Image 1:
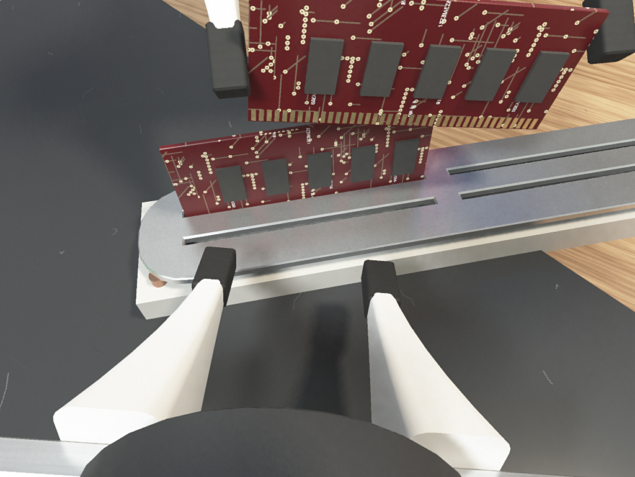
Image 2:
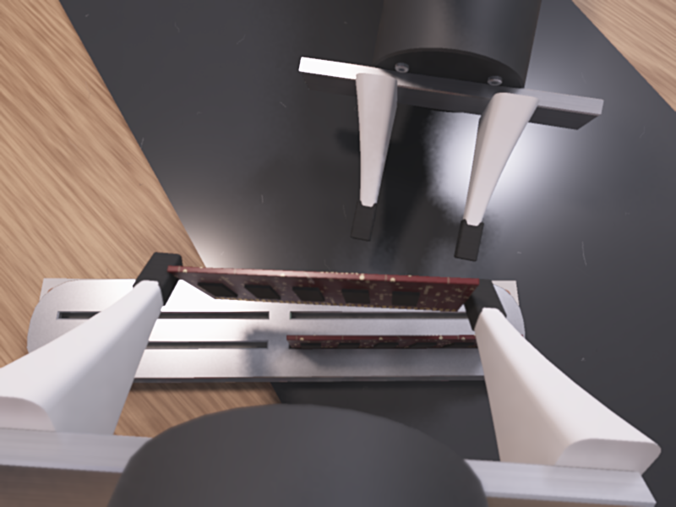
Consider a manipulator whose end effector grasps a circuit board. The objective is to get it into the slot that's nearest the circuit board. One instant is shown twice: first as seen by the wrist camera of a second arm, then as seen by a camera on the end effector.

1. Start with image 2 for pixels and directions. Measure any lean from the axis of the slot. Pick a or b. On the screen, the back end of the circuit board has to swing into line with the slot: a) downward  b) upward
a
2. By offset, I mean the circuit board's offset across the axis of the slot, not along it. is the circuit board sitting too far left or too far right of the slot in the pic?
too far left
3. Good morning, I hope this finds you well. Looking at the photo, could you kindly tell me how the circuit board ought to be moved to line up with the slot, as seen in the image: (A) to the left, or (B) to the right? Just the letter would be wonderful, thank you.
B
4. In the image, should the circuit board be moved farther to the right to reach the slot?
Yes
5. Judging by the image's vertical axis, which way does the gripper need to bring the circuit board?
Up
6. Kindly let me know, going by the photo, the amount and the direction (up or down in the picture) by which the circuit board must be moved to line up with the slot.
Up, 1 mm
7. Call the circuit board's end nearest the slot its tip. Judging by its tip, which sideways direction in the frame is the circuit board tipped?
Right
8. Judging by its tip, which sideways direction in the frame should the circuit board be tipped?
Left
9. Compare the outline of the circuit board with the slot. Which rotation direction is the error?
Clockwise
